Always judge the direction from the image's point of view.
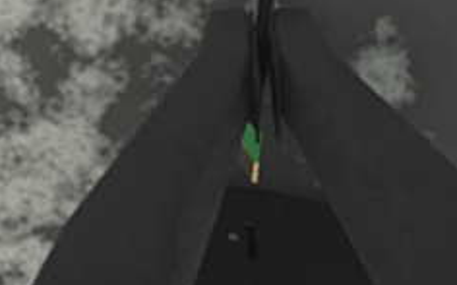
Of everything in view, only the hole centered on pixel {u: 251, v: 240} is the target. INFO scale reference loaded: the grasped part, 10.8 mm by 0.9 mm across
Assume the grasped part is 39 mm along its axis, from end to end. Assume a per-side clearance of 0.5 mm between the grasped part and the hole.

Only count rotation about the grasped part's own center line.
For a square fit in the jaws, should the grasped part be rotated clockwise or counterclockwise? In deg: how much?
Clockwise, 13 deg
